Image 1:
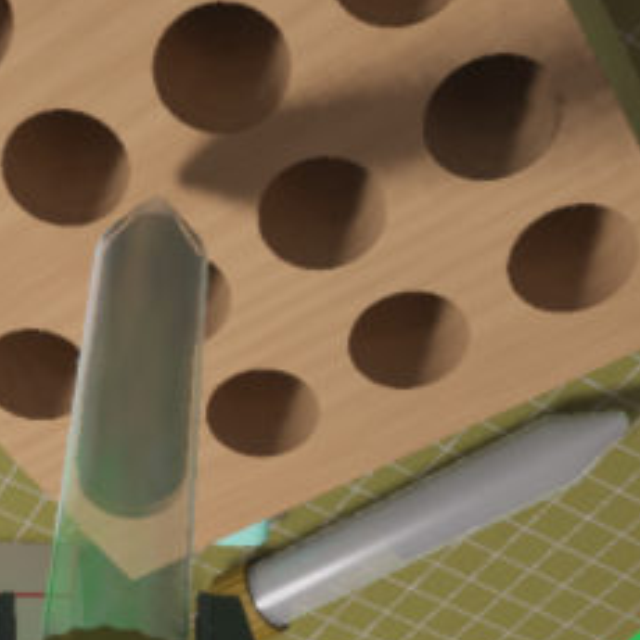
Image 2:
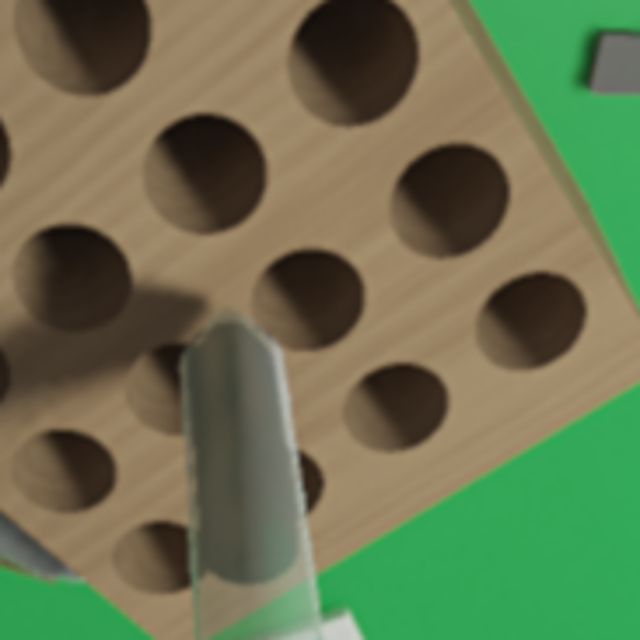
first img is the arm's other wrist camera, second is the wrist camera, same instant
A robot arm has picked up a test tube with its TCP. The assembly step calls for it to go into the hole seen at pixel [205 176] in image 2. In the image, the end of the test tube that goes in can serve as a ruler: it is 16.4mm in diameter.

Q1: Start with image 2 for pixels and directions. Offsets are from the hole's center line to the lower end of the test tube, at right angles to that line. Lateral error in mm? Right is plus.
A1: 1 mm
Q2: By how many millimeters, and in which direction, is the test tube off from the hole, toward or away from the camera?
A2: 21 mm away from the camera
